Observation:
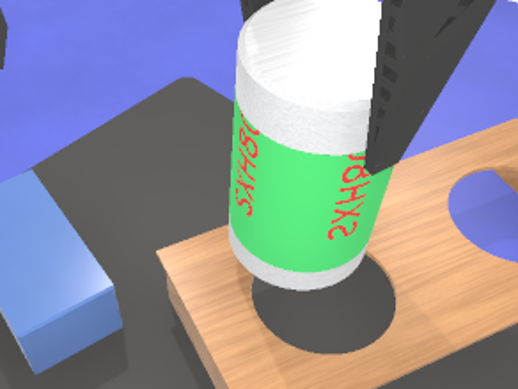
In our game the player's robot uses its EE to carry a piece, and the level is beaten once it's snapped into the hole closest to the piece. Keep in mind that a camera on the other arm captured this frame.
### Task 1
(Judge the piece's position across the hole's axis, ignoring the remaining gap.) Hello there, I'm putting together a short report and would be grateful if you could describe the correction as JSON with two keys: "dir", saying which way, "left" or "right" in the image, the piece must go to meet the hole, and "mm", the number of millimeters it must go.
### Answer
{"dir": "right", "mm": 13.5}
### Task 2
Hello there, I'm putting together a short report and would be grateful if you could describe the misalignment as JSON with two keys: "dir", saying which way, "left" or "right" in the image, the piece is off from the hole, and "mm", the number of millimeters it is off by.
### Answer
{"dir": "left", "mm": 13.5}
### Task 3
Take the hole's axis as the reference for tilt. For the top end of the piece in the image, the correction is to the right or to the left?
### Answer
left
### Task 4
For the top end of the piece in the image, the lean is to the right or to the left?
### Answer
right
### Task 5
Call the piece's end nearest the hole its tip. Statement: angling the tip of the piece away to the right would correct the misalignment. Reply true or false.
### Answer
true
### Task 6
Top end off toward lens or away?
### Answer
toward
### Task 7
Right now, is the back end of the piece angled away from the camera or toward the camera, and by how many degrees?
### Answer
Toward the camera, 3 degrees
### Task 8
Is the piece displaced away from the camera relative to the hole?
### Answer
Yes
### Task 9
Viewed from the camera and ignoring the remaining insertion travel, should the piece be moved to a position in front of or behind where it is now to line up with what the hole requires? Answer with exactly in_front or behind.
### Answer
in_front
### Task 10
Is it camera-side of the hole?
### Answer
No.
